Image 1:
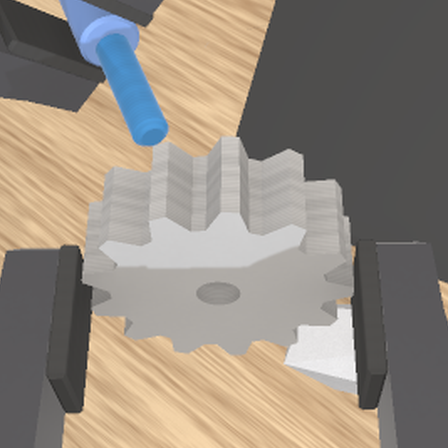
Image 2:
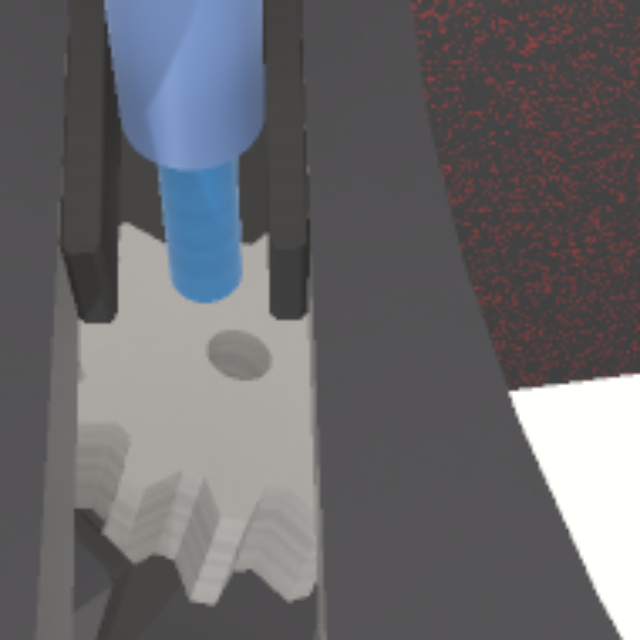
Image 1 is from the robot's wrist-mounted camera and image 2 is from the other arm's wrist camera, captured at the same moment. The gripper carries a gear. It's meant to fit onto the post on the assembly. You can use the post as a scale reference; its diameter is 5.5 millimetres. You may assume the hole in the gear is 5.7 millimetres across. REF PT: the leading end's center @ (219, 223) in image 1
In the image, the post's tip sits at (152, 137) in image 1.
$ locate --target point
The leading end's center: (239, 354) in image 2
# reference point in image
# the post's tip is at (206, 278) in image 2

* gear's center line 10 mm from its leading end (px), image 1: (218, 286)
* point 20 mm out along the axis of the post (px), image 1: (200, 243)
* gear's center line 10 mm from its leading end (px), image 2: (212, 430)
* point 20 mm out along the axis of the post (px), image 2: (216, 401)
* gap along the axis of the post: 0.017 m
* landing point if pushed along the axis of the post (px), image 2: (233, 244)
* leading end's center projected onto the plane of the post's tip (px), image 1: (177, 133)

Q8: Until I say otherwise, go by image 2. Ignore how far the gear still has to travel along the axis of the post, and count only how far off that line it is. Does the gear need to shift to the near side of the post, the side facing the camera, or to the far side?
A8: near

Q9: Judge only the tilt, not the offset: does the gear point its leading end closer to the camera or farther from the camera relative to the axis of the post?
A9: farther

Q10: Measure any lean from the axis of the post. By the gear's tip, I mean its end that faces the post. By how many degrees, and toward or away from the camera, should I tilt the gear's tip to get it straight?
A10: 14 degrees, toward the camera.
